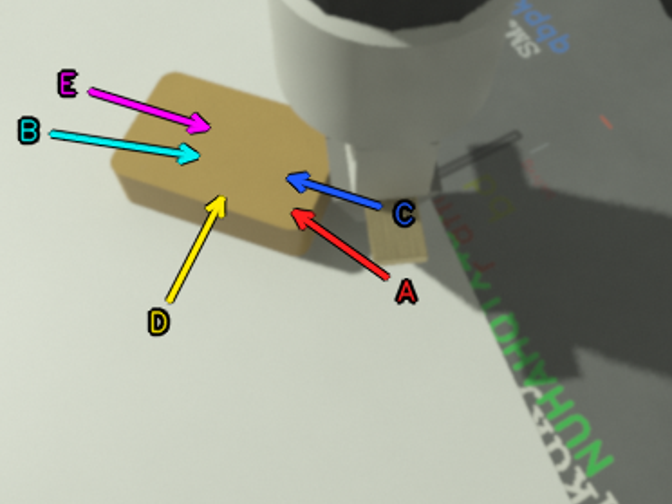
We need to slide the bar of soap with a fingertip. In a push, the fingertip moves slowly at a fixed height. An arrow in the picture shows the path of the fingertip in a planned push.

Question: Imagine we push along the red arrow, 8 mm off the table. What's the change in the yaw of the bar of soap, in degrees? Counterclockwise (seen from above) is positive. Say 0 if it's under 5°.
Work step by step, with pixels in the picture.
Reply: The push goes from [386, 276] to [295, 212].
In the picture, it goes mostly left.
The center of mass is at [233, 161]. Projected to the push's height, it's at [234, 167].
The push's line passes through the center of mass.
Pushing left, through the center of mass, slides it with almost no turn.
Answer: 0
